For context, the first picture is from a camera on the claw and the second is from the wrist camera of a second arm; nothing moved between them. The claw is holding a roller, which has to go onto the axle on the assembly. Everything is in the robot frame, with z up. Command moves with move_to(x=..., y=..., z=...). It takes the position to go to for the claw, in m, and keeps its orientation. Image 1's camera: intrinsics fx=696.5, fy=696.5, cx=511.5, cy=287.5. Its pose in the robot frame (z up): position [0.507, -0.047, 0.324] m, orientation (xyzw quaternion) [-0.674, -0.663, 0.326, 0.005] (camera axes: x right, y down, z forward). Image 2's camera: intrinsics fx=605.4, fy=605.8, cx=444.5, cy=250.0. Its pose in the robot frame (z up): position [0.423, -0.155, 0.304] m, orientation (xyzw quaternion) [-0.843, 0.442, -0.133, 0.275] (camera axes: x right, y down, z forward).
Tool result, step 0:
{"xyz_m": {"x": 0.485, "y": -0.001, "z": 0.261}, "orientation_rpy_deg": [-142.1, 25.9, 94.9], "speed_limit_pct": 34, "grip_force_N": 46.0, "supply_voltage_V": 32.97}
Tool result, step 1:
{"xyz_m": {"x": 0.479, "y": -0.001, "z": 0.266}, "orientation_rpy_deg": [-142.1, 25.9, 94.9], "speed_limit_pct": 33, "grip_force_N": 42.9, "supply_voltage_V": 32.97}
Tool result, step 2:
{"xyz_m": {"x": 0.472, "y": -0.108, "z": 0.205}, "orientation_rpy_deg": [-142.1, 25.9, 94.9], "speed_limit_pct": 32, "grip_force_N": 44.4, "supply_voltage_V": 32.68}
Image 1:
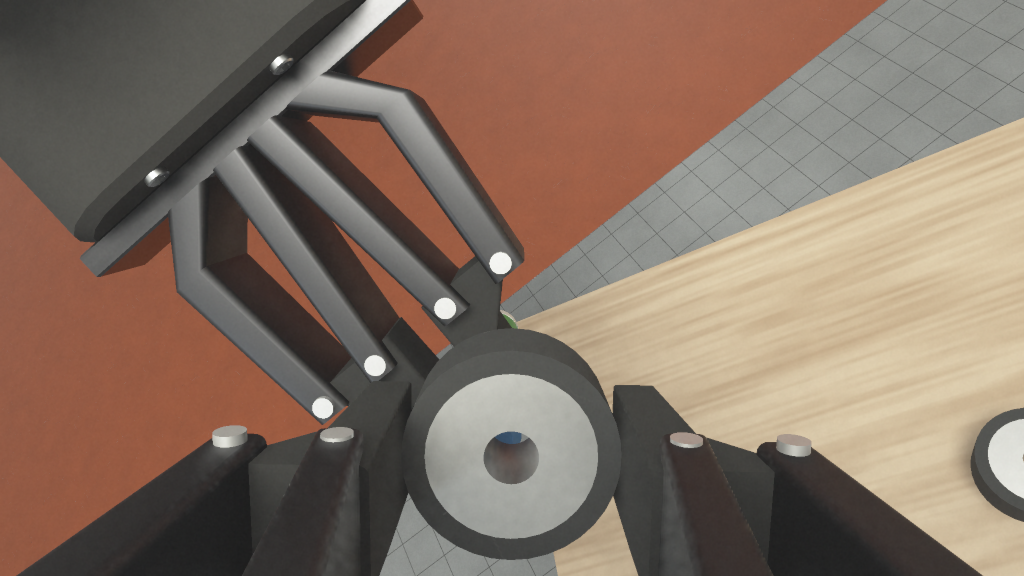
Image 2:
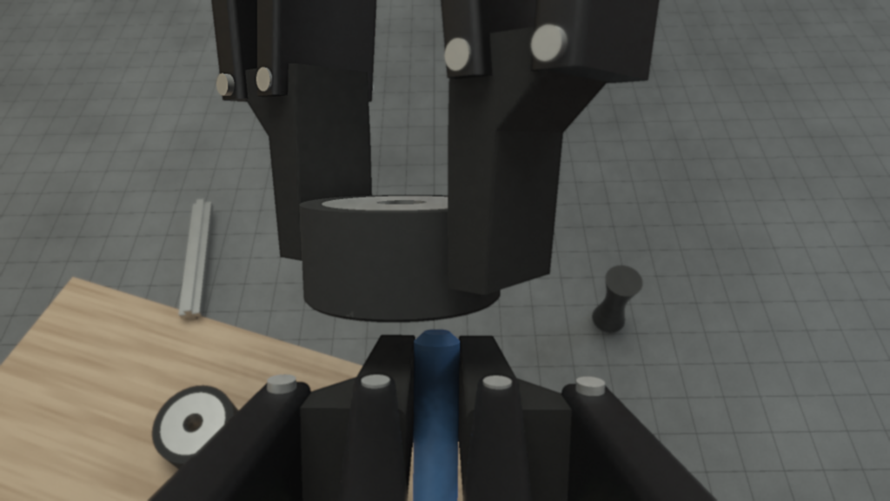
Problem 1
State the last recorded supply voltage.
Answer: 32.68 V
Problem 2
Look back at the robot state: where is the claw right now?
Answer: {"x": 0.472, "y": -0.108, "z": 0.205}
